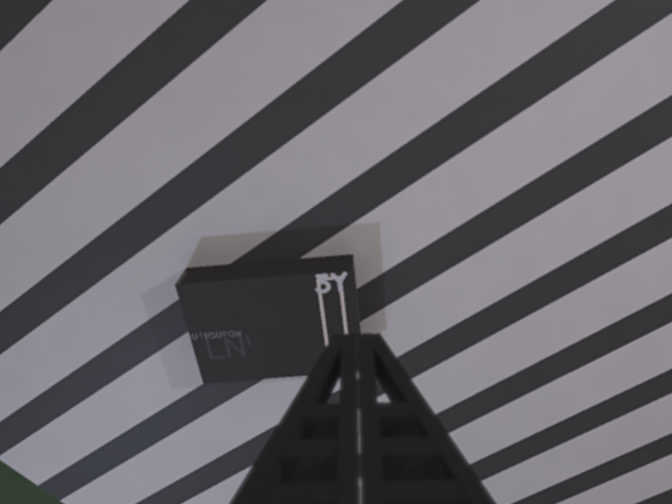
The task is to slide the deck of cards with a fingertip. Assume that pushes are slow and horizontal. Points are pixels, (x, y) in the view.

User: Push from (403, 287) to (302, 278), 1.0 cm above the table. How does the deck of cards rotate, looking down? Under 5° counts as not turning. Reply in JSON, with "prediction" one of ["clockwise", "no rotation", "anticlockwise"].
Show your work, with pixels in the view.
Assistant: In the view, it goes mostly left.
The center of mass is at (276, 320).
The push's line passes above the center of mass.
Pushing left, above the center of mass, turns it counterclockwise.
Answer: {"prediction": "anticlockwise"}
